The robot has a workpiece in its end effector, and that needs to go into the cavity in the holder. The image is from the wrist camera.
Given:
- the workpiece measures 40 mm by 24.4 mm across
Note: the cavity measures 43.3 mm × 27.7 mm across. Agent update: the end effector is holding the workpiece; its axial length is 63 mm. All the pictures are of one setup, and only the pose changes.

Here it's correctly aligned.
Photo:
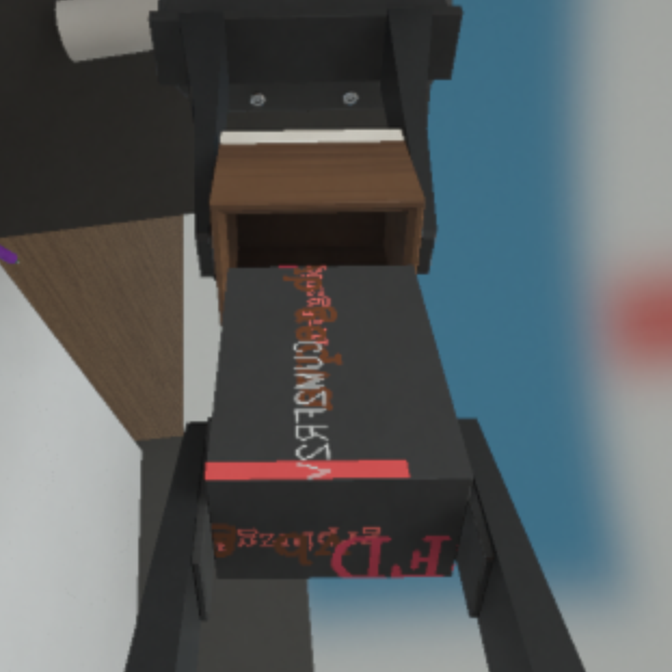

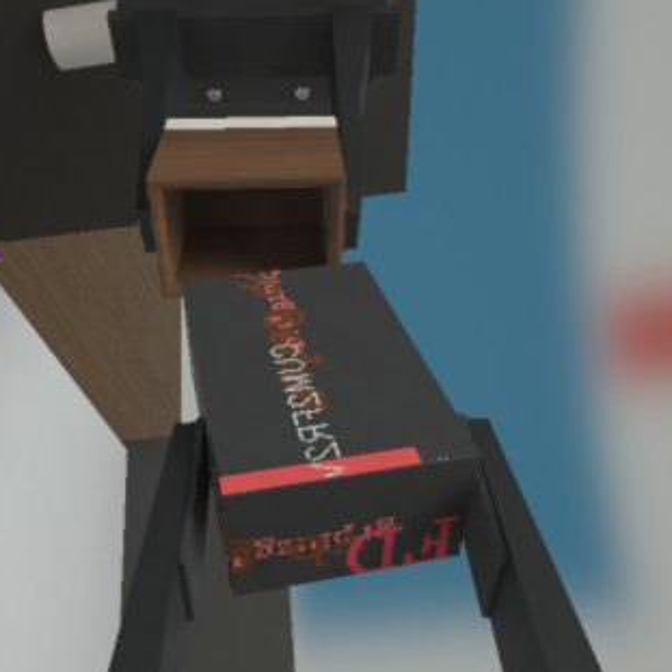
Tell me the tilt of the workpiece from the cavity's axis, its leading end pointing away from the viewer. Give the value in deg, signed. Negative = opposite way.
1

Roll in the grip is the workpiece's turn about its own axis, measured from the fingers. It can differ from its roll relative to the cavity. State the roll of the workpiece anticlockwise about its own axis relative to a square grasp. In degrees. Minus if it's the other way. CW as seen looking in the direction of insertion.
0

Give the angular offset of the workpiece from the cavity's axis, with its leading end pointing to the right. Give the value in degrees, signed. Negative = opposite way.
-12

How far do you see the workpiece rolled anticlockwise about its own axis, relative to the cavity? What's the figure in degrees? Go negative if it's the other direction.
0

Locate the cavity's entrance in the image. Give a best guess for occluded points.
(248,241)

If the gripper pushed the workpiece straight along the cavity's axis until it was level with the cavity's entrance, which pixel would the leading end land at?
(275,241)

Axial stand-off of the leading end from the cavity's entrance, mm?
37.7 mm

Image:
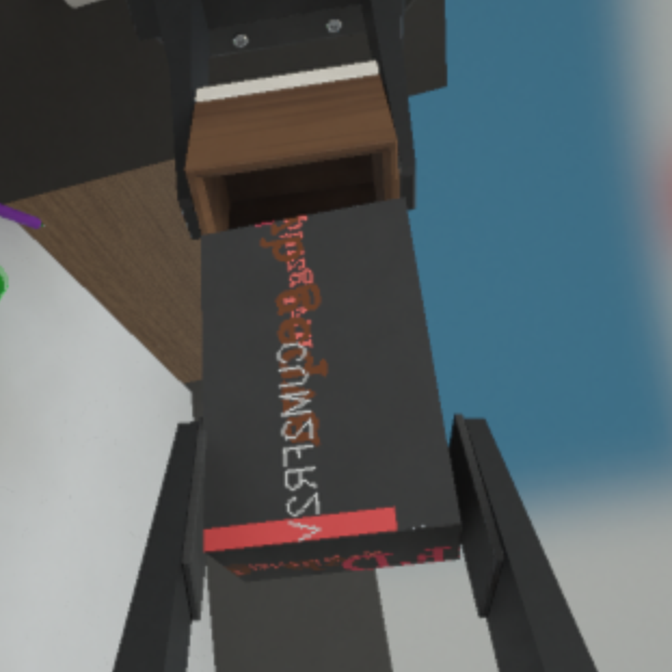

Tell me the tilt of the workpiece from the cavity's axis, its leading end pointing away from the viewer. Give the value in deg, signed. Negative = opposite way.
-18

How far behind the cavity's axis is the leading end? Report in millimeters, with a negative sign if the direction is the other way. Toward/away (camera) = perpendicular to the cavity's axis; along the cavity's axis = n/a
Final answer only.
-12.6

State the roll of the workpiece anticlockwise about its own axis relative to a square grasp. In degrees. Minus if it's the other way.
11

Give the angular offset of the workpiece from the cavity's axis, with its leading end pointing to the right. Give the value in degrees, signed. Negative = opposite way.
-1

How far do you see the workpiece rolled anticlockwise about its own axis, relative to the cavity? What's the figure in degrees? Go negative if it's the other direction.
4

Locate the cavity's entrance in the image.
(299,219)

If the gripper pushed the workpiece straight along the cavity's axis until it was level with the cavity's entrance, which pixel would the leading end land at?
(305,172)

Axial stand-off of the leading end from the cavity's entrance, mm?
33.1 mm

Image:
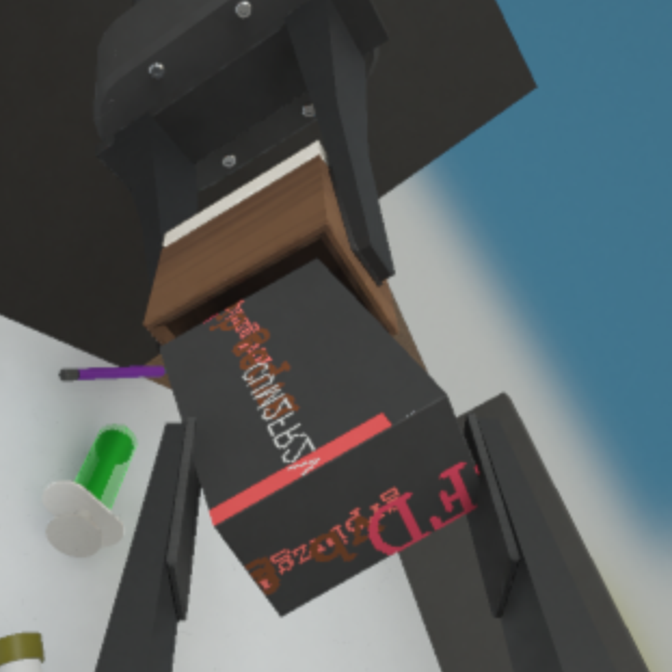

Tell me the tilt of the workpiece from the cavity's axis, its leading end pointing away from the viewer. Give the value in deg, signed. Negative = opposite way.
11

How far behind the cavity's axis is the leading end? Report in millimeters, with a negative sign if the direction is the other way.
-0.6

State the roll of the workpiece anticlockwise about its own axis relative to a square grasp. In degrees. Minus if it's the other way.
24

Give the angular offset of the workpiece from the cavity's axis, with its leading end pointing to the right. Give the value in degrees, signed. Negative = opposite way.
-15

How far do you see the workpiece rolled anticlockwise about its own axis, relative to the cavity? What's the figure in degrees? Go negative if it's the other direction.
-8

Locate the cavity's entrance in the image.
(271,329)

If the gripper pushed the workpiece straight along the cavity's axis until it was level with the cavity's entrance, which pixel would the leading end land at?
(261,327)

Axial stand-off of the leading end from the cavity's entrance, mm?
6.8 mm

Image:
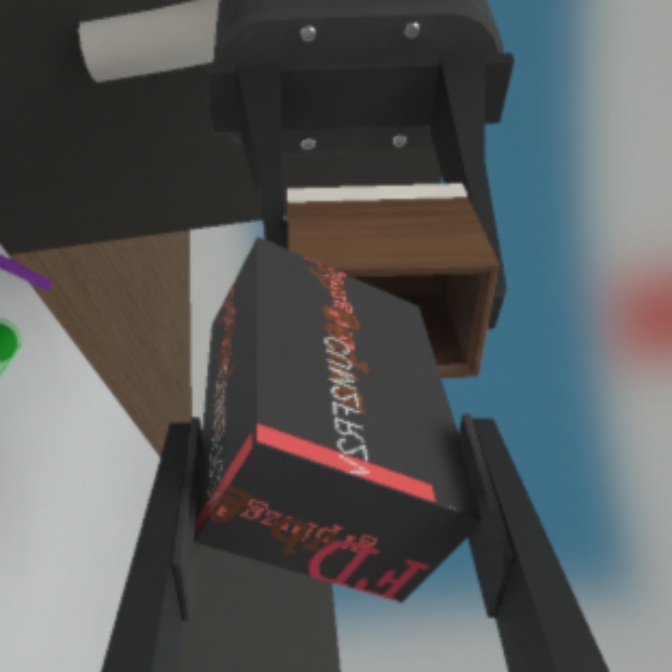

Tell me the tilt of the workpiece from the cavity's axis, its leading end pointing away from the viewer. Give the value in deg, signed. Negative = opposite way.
0

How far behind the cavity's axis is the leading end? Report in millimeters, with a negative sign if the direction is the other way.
-17.1

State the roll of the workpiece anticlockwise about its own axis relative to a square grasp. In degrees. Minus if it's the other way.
-27

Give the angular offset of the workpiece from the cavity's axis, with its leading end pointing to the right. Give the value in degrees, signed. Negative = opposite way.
-1

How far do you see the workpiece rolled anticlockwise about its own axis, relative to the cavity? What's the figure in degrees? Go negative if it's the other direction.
-28

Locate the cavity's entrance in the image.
(389,327)

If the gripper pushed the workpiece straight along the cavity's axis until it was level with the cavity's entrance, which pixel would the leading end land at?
(312,280)

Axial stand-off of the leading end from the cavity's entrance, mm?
15.1 mm

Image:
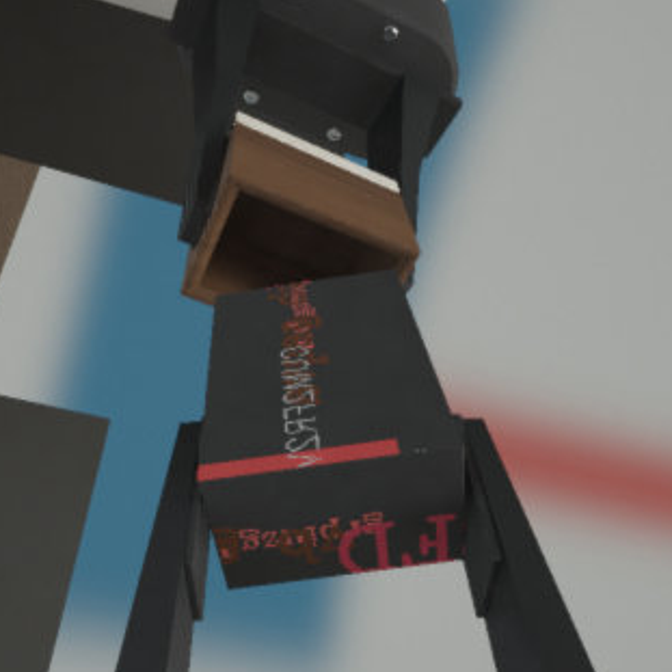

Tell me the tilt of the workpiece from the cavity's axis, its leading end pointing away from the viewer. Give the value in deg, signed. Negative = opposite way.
4

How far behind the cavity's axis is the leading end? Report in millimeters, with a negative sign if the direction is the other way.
3.3

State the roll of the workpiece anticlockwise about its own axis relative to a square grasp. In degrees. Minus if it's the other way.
8

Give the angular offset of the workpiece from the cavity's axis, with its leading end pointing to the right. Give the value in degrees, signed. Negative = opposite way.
-1

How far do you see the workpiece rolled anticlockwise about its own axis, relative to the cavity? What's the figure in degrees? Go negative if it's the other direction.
32

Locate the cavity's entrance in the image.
(298,275)

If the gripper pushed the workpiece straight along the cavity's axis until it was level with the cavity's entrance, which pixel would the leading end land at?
(307,286)

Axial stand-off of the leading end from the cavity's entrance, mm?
20.2 mm

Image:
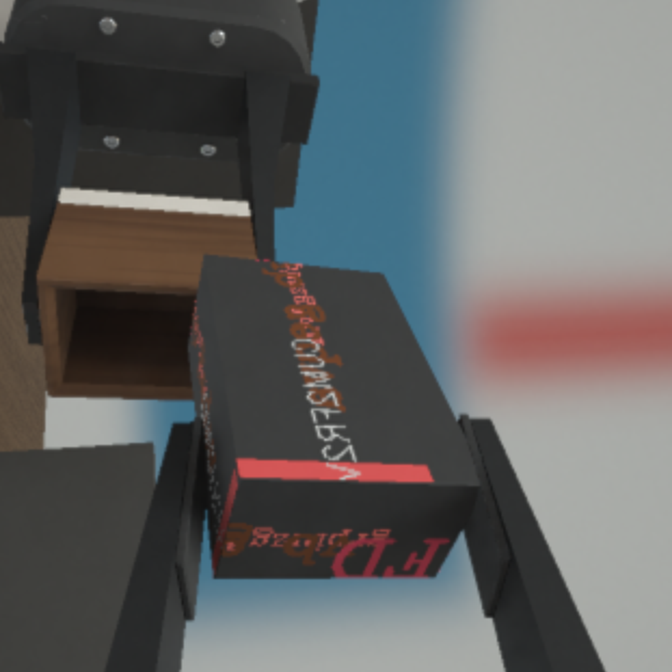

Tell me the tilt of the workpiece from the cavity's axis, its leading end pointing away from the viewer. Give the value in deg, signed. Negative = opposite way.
-1

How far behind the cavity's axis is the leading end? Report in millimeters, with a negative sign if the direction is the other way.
-13.4

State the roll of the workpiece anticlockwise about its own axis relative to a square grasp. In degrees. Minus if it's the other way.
-13

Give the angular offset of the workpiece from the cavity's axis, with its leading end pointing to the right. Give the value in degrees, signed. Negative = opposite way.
-3

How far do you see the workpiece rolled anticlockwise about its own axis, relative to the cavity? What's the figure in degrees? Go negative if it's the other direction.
-5

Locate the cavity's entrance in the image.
(150,346)

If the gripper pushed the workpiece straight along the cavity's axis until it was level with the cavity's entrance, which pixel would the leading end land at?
(280,291)

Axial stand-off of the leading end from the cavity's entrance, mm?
7.8 mm

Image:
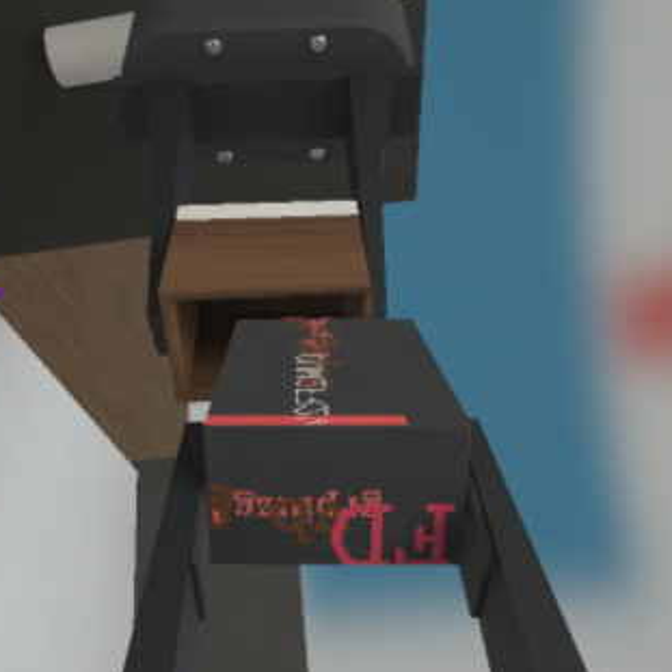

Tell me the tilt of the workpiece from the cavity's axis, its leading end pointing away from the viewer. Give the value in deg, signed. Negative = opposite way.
19

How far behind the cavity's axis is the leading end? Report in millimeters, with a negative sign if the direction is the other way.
-2.1

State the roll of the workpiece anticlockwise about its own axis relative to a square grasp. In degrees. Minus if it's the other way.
0

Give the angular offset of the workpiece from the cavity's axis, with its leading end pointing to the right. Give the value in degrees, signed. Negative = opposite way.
1

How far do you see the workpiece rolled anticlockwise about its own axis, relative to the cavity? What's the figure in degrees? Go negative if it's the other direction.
-1

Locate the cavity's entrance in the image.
(267,348)

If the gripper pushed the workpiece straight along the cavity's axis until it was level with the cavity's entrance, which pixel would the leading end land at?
(321,340)

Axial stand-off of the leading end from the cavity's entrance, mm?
11.6 mm
